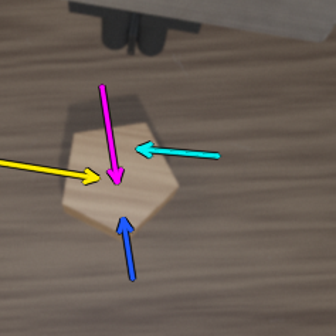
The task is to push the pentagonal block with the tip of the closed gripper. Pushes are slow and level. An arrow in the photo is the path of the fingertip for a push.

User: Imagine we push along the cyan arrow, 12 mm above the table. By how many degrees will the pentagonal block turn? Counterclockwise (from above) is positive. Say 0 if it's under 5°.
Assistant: 26

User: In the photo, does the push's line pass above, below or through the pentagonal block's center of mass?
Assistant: Above it

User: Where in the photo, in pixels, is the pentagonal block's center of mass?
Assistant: (117, 181)

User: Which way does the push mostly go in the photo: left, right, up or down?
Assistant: left

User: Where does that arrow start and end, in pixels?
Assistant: From (217, 155) to (139, 148)
